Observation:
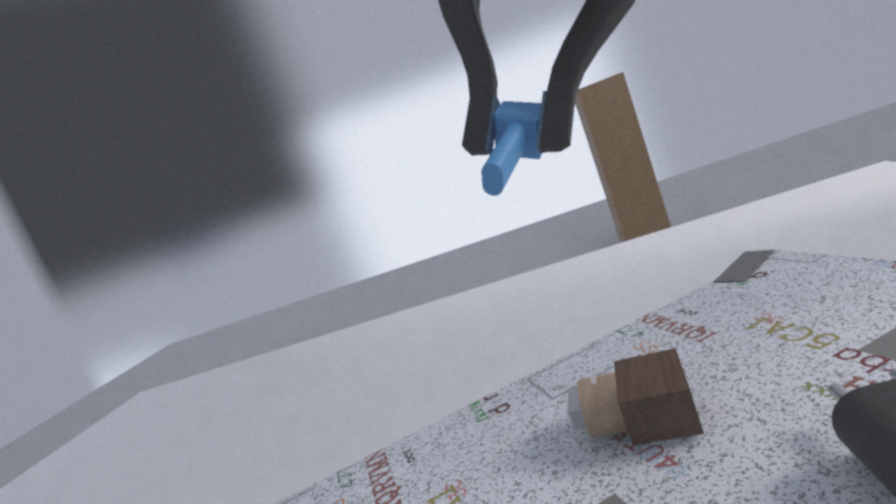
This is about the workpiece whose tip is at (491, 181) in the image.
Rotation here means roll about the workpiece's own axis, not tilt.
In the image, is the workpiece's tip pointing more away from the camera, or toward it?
Toward
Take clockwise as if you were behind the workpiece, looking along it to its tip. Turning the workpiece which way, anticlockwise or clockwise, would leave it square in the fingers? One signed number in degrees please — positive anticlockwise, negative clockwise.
-8
